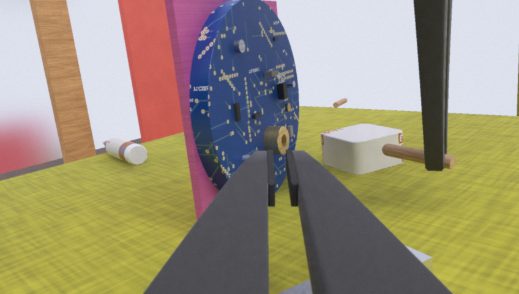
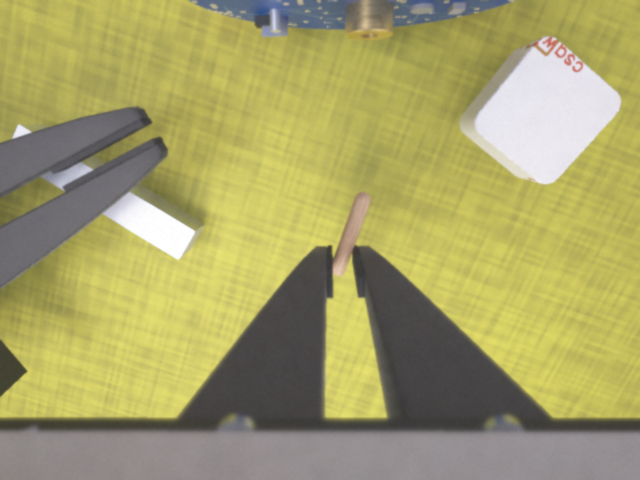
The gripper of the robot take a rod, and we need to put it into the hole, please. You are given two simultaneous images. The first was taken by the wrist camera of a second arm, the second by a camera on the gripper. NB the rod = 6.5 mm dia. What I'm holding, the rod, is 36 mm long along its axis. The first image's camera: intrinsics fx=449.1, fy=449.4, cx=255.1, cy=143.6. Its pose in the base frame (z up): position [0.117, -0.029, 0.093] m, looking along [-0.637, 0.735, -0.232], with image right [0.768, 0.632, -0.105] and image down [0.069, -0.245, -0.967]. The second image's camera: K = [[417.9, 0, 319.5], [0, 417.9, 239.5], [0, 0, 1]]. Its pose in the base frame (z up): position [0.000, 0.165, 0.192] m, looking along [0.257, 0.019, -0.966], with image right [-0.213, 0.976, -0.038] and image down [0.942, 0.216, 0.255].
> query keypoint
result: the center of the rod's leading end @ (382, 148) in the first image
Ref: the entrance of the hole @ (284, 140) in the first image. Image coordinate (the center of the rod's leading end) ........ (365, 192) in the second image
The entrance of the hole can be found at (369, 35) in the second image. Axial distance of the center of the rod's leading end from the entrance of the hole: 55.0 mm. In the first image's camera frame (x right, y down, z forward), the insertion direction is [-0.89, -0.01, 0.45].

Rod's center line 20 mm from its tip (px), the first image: (420, 156)
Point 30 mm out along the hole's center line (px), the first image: (335, 140)
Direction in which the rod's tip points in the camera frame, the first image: [-0.71, -0.17, 0.68]
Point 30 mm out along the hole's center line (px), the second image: (368, 125)
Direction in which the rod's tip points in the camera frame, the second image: [0.30, -0.89, -0.33]
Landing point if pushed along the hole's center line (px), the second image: (367, 38)
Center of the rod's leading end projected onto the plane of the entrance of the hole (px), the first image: (284, 147)

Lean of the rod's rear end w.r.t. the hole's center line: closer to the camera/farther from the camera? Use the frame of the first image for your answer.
Closer

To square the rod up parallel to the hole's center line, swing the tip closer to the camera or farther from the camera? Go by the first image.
Closer

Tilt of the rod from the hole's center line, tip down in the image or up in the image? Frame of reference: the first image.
Up

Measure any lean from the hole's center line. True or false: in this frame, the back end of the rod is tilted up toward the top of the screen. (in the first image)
False

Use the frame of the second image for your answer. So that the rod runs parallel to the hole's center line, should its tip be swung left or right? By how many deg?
19° left

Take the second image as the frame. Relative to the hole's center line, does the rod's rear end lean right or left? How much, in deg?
19° left
